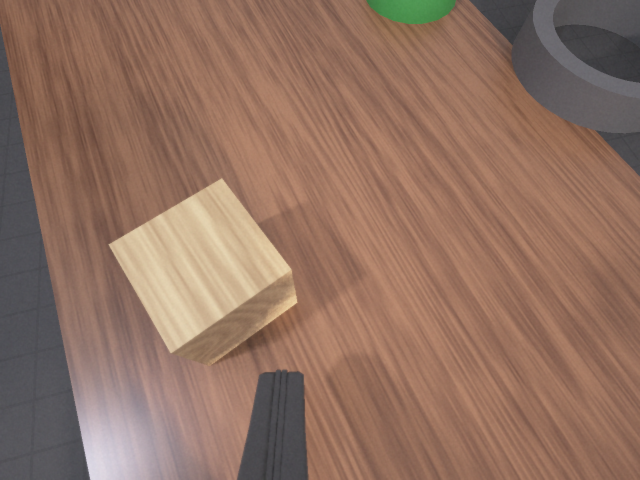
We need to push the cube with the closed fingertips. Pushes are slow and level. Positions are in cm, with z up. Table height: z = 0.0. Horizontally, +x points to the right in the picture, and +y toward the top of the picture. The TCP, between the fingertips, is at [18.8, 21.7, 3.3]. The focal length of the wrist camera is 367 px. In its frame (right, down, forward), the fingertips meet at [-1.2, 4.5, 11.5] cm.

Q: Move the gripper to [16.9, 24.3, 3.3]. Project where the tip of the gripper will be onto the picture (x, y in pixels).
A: [229, 300]

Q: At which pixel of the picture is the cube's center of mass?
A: [215, 277]

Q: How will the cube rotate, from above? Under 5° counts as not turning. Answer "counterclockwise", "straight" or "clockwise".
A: straight

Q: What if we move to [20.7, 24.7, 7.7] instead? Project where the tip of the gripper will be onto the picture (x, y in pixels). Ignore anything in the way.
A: [352, 240]
